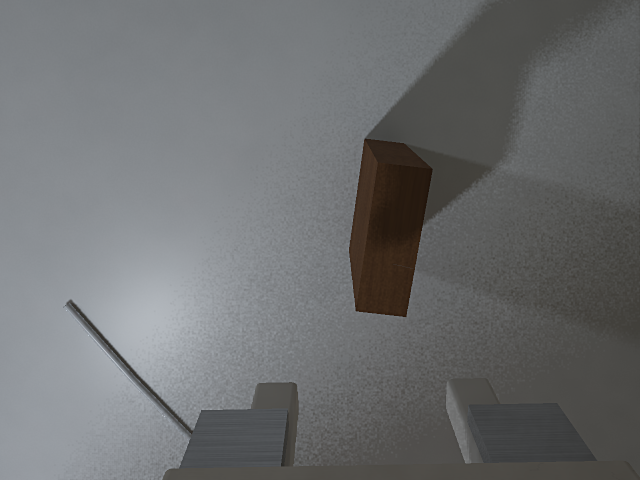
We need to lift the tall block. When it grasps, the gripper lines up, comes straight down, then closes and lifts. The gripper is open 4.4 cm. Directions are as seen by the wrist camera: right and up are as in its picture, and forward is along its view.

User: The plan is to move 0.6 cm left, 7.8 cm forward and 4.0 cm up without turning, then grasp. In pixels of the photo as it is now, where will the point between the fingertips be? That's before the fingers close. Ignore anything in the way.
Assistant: (341, 254)

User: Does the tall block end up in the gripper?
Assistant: No

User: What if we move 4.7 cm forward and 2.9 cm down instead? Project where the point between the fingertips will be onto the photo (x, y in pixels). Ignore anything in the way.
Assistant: (359, 434)

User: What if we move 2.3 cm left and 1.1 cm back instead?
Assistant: (294, 405)

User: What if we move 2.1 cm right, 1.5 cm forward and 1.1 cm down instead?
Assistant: (431, 415)

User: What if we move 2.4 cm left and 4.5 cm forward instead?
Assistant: (297, 360)

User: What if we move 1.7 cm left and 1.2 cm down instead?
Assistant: (316, 434)

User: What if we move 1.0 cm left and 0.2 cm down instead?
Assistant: (339, 399)
